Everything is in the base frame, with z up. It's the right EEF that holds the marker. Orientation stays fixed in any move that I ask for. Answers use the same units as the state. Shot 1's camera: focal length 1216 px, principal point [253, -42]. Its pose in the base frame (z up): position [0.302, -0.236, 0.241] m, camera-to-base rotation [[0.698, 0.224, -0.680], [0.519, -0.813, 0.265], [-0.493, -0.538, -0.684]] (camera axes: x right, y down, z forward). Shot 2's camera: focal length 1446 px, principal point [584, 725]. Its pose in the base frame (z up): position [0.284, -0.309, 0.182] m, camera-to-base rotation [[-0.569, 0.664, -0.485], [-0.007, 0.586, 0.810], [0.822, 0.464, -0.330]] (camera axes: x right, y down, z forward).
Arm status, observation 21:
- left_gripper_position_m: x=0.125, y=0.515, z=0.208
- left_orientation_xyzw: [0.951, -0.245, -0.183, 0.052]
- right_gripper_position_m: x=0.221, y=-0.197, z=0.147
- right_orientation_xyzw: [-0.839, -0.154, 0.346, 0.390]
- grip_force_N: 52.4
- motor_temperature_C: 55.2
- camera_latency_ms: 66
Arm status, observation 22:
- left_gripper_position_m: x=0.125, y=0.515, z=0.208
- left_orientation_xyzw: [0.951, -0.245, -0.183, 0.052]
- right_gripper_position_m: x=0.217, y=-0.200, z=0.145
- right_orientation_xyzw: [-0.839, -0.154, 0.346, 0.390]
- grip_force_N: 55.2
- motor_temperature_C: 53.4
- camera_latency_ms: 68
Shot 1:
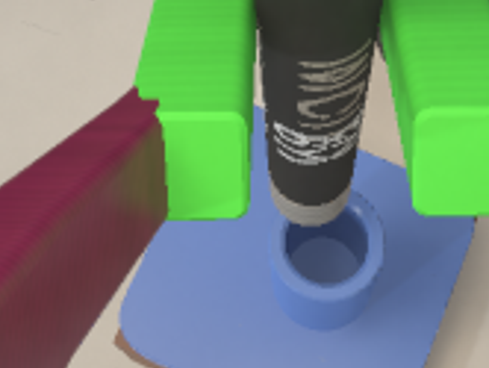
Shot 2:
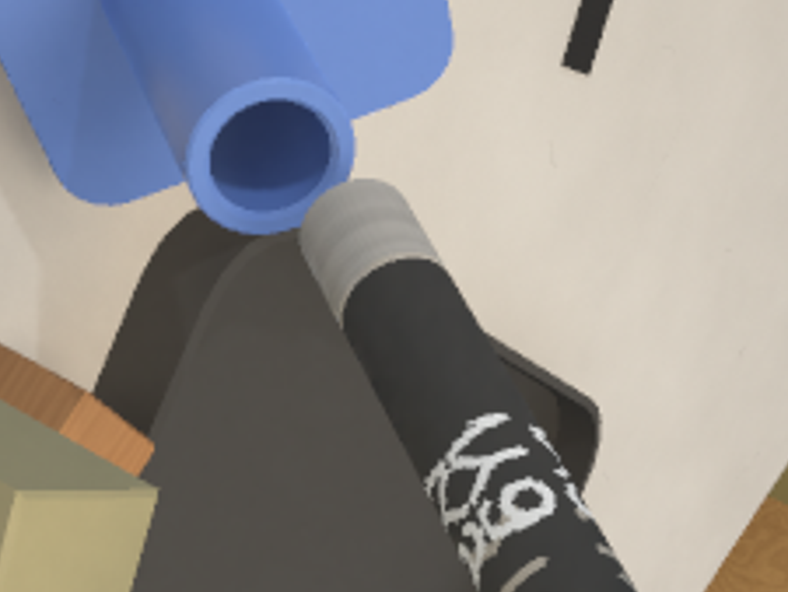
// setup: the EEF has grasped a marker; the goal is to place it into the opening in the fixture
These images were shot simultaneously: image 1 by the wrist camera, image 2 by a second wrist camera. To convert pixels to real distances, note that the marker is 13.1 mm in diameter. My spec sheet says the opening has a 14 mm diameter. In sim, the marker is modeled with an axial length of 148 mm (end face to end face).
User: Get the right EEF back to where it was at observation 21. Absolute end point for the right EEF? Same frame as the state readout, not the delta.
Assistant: x=0.221, y=-0.197, z=0.147
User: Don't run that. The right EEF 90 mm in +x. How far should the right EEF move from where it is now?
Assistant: x=0.090, y=0.000, z=0.000
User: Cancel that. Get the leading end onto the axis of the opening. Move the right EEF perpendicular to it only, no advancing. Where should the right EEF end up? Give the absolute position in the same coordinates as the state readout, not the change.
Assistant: x=0.223, y=-0.205, z=0.142
